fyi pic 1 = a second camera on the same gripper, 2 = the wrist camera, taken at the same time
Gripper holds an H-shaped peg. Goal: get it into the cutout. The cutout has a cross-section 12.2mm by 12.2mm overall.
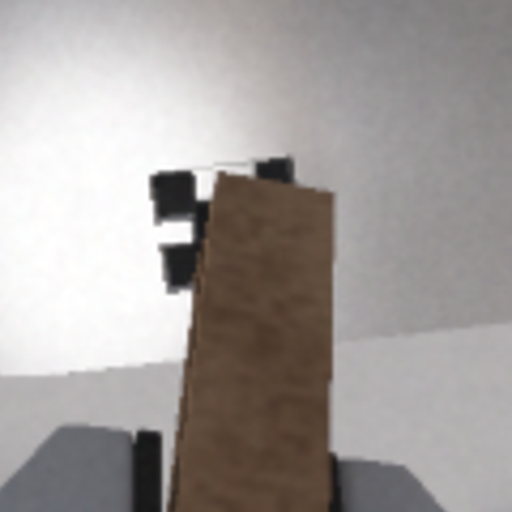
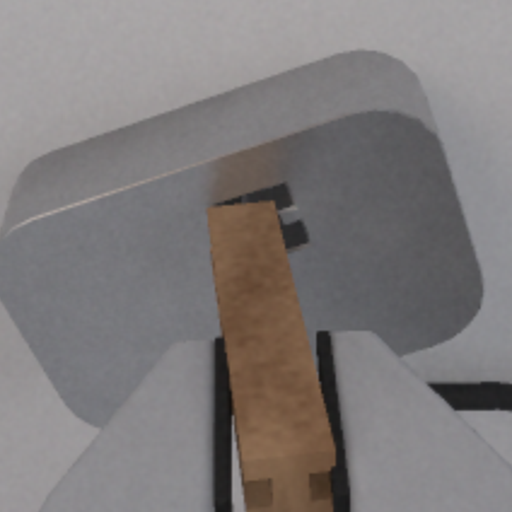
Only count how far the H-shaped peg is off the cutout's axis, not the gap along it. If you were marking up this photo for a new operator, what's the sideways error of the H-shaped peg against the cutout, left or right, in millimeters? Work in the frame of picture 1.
Right, 3.3 mm

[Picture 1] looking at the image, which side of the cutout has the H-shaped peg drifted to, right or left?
right

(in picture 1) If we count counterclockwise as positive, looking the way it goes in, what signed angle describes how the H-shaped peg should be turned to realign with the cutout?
17°

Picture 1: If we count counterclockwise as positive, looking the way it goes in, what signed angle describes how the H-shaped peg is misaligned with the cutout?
-17°

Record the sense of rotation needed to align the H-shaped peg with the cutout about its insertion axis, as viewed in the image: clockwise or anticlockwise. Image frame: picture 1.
anticlockwise

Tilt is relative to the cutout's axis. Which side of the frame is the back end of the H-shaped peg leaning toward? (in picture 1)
Left

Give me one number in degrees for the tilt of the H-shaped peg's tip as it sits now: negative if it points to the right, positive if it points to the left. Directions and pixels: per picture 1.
-5°
